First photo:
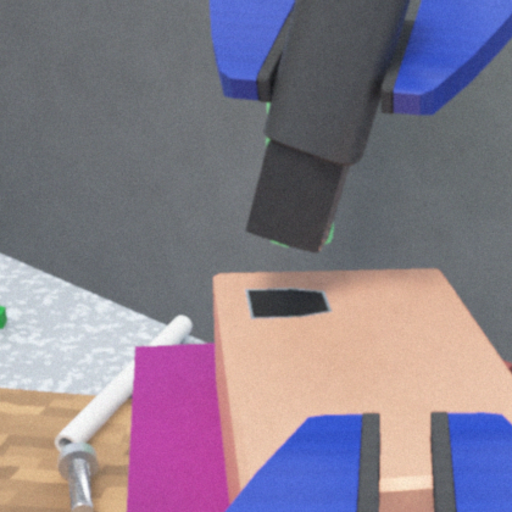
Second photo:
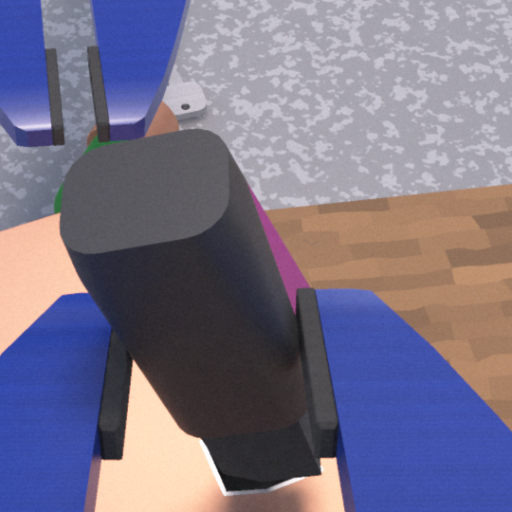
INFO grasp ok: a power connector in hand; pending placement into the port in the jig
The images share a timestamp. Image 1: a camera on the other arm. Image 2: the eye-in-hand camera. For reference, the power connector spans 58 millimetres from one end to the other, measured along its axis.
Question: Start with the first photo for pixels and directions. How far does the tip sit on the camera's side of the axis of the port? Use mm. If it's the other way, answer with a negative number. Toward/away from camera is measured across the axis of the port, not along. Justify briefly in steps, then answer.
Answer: The first photo: tip at (288, 235), port at (288, 302)
The second photo: tip at (270, 440), port at (258, 450)
Let g be the gap along the axis, d the offset away from the first photo's camera, and s the offset to the right in the first photo
s ≈ -0.1 mm
In the first photo it looks 12.8 mm out along the axis: 0.91 g + 0.41 d = 12.8
In the second photo it looks 1.4 mm out along the axis: 0.45 g - 0.84 d - 0.29 s = 1.4
Solving: g = 11.9 mm, d = 4.8 mm
Final answer: -4.8

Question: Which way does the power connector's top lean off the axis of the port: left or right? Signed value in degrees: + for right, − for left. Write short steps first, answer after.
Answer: Tip at (288, 235)
30 mm back along its center line: (331, 80)
If it were straight, that would be at (290, 72)
The difference has a component of 40.8 px right
At about 5.71 px/mm, that's 40.8 / 5.71 = 7.1 mm
Its top leans asin(7.1 / 30) = 14° that way, so its tip points left
Final answer: 14

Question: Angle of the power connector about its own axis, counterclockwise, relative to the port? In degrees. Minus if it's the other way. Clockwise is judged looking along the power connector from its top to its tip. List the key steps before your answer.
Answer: Across its tip, its midline runs from (254, 222) to (322, 247)
Matched to the port, that would run from (253, 227) to (323, 242)
So it's rolled about 22° clockwise
Final answer: -22
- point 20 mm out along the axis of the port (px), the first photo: (289, 202)
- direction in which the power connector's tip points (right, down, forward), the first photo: [-0.30, 0.85, 0.44]
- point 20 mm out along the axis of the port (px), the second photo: (260, 383)
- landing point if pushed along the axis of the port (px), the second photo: (268, 477)
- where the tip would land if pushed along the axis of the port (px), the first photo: (287, 292)
